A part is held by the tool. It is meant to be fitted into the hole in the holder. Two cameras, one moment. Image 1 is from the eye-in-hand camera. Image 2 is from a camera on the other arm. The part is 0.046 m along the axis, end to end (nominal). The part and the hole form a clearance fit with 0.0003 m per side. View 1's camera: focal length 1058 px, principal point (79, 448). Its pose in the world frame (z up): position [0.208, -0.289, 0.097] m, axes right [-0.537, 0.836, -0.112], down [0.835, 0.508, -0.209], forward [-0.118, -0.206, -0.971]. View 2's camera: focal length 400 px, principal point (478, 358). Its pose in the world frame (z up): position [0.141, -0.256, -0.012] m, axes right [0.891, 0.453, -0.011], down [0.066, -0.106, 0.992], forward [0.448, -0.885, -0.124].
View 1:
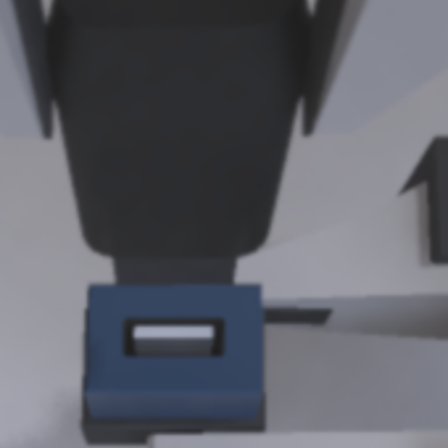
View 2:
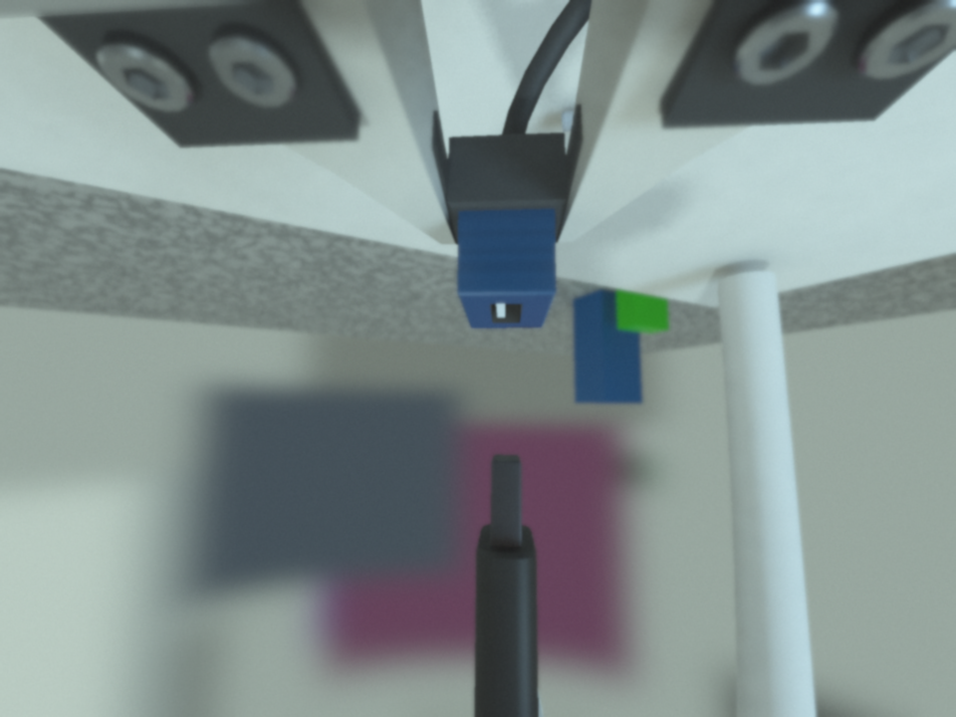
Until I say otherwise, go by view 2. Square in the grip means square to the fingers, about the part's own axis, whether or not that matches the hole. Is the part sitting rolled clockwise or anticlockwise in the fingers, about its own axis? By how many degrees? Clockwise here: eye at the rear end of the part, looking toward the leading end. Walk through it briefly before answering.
Across its leading end, its midline runs from (492, 457) to (520, 457)
Square in the fingers, that would run from (492, 457) to (520, 457)
So it's rolled about 0°
=> 0°
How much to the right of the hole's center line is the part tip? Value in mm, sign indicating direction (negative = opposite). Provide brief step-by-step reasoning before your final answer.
Leading end at (506, 457), hole at (506, 314)
Gap along the axis ≈ 23.7 mm
Pushed straight in, it lands at (506, 314)
Its miss has a component of 0.0 px to the left
Scale that way ≈ 5.91 px/mm
Offset = 0.0 / 5.91 = 0.0 mm
=> 0.0
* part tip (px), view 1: (174, 265)
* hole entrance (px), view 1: (173, 337)
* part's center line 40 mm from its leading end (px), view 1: (177, 32)
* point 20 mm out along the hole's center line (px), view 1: (174, 278)
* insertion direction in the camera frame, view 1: [0.08, 0.21, 0.97]
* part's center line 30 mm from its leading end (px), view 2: (506, 663)
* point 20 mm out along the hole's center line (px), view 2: (506, 434)
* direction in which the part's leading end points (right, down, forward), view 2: [0.01, -0.99, 0.15]
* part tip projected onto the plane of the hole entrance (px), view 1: (173, 337)
